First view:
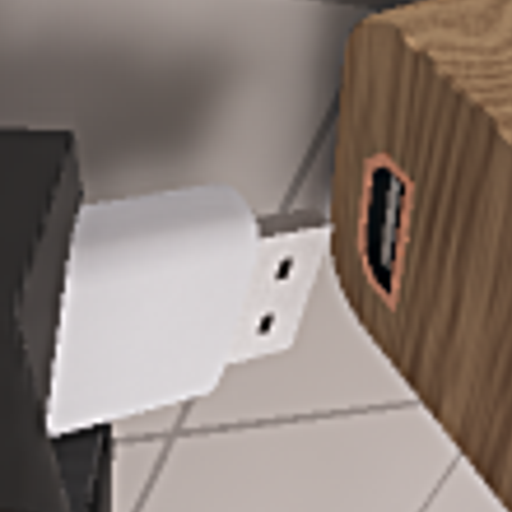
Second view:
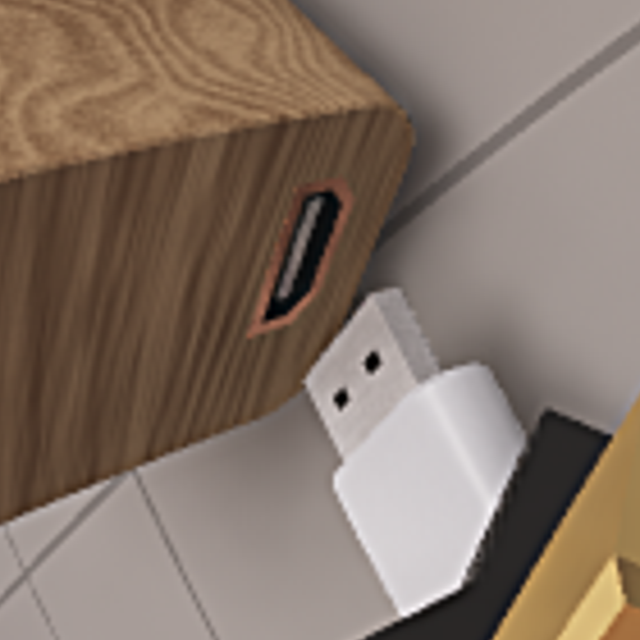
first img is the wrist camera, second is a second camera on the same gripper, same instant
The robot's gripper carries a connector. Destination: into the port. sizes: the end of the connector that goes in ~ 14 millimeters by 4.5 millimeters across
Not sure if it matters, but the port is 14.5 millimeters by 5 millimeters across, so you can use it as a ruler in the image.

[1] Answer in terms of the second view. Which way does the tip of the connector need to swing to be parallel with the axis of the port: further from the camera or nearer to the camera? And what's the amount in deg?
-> 9° further
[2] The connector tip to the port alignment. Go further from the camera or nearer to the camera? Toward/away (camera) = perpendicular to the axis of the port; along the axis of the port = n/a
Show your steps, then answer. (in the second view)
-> The second view: tip at [356, 331], port at [303, 255]
The first view: tip at [298, 272], port at [382, 226]
Let g be the gap along the axis, d the offset away from the second view's camera, and s the offset to the right in the second view
s ≈ -1.0 mm
In the second view it looks 7.7 mm out along the axis: 0.84 g + 0.54 d = 7.7
In the first view it looks 1.1 mm across the axis (down is positive): -0.99 d - 0.11 s = 1.1
Solving: g = 9.8 mm, d = -1.0 mm
=> further
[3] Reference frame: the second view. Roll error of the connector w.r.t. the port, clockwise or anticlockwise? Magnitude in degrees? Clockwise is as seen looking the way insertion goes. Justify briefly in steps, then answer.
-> Across its tip, its midline runs from [334, 337] to [377, 325]
Matched to the port, that would run from [334, 336] to [377, 326]
So it's rolled about 2° anticlockwise
=> 2° anticlockwise
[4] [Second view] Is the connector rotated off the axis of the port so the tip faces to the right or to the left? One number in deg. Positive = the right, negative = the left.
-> 14
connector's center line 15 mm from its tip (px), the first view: [156, 304]
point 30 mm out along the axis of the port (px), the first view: [84, 342]
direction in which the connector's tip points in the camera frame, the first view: [0.77, -0.20, 0.61]
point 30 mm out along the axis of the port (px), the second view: [523, 493]
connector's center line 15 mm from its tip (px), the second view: [437, 487]
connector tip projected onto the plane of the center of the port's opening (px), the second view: [290, 258]
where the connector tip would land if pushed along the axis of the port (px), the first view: [391, 236]
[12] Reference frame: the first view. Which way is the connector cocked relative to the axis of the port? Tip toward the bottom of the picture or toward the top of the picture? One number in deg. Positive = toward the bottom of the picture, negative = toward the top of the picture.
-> 7
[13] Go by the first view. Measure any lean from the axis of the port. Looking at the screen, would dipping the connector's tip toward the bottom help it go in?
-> No
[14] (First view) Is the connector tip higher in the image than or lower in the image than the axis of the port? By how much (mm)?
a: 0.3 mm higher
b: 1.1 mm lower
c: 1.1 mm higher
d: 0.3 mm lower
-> b
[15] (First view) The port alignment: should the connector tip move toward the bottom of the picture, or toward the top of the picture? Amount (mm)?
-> 1.1 mm up
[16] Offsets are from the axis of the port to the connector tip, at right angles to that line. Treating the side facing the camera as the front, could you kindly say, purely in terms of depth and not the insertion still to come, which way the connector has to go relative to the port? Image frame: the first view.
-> Toward the back
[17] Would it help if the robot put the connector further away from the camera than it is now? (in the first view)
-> Yes
